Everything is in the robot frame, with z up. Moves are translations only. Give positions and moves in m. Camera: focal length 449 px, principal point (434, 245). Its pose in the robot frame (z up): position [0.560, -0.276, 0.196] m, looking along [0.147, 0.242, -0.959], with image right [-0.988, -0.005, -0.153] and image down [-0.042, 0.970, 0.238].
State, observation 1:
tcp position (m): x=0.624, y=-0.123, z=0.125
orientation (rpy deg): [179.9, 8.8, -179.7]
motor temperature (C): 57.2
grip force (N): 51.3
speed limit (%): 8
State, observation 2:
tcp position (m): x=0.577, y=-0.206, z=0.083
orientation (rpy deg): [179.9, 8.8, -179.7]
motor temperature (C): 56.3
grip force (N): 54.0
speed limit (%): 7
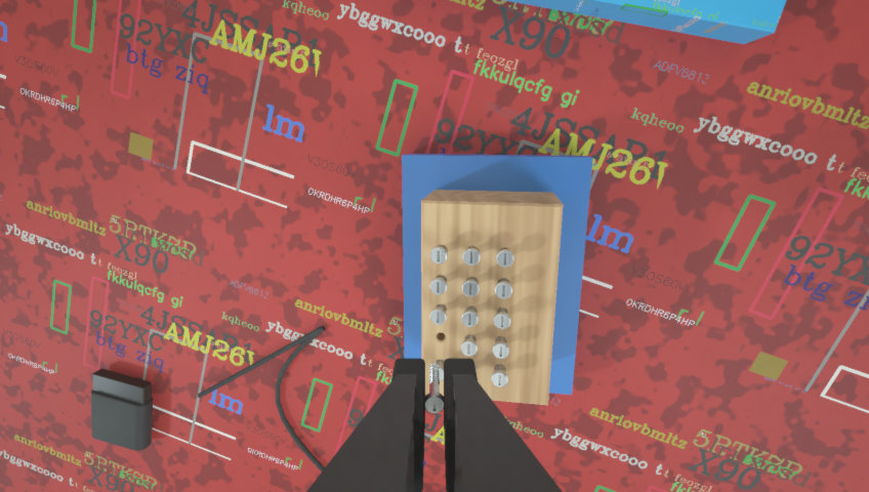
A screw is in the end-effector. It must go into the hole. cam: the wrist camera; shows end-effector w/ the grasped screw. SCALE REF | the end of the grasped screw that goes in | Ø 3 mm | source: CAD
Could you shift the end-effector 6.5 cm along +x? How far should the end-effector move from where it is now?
x=0.065, y=0.000, z=0.000
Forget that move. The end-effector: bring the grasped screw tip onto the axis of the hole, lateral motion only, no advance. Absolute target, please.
x=0.578, y=-0.206, z=0.083
